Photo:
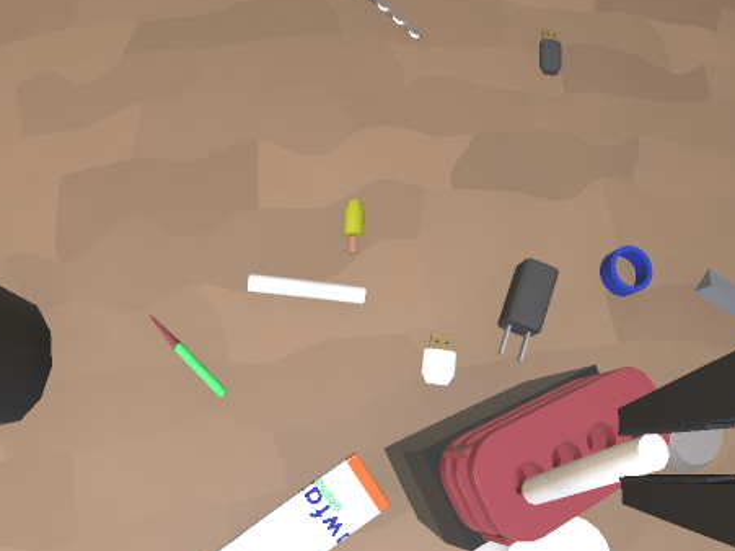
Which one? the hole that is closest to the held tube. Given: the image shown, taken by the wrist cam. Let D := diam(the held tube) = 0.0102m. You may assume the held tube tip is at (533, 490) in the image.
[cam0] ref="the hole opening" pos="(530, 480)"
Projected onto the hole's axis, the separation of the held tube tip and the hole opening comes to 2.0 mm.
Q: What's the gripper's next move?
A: Swing the held tube's back end 9.9° down in the image, pivoting on its leading end. Move the held tube 3.6 mm up in the image. Then push it straight in.
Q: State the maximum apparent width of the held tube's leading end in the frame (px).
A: 26 px
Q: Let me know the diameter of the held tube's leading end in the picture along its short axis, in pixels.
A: 22 px
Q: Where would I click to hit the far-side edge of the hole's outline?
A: (546, 481)
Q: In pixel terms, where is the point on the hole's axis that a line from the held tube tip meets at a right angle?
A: (532, 480)
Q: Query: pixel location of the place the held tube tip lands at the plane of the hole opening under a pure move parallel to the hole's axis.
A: (531, 490)
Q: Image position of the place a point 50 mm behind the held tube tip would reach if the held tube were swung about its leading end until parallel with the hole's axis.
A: (613, 495)
